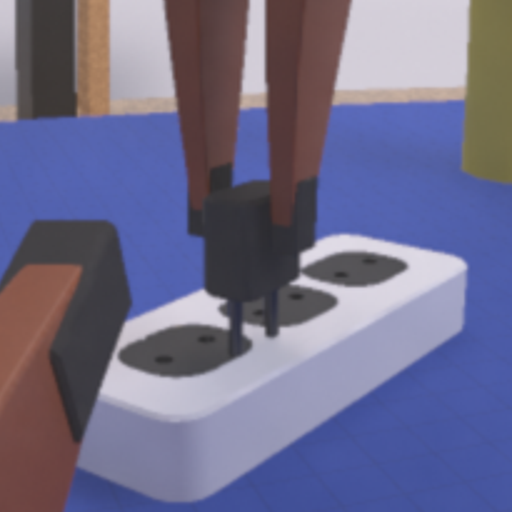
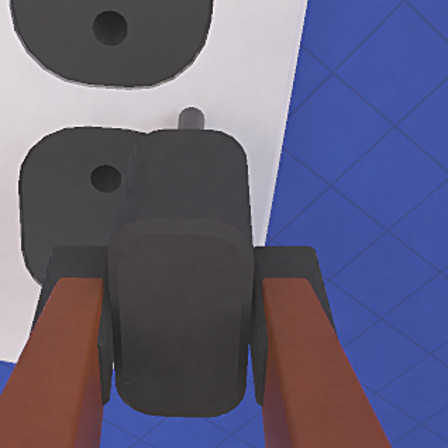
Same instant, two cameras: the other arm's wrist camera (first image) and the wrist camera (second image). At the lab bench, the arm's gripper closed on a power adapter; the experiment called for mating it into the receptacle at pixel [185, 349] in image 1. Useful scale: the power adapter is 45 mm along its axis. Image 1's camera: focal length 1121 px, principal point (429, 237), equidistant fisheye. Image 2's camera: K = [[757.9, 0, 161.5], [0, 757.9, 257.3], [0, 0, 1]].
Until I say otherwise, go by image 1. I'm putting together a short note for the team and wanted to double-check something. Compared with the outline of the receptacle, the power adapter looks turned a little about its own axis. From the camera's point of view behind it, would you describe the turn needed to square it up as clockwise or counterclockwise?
Clockwise

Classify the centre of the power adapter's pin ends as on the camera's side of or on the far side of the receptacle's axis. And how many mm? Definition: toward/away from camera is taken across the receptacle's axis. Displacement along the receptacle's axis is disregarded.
Far side, 1.0 mm

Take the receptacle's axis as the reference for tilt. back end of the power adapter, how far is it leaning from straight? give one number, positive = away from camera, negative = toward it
+3°

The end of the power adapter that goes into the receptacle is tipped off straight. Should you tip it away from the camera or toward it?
away

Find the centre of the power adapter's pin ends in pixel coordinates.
(254, 345)

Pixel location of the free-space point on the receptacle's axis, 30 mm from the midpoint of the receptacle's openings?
(183, 247)

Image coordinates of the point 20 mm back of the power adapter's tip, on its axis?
(253, 277)

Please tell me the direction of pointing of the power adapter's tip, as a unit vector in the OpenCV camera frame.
[-0.03, 0.97, 0.24]

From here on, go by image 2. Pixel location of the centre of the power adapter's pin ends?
(191, 169)

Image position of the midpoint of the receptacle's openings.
(104, 224)

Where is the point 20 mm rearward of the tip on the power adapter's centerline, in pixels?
(187, 229)

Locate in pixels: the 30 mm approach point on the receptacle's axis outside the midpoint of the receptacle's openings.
(87, 331)

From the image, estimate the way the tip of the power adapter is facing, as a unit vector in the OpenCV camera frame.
[0.06, -0.55, 0.83]

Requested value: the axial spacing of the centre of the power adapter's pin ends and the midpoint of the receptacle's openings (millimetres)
0.6 mm

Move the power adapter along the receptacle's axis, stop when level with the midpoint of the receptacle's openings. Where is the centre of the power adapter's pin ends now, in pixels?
(191, 167)

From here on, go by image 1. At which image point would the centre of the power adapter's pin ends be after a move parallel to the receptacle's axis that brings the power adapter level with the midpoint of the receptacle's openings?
(254, 347)

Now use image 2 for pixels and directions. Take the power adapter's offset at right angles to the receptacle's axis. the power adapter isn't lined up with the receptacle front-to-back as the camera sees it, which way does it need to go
back, away from the camera

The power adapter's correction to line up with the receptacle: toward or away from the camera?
Away

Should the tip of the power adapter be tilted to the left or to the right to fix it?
The tip should be tilted to the left.

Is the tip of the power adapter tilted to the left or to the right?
The tip is tilted to the right.
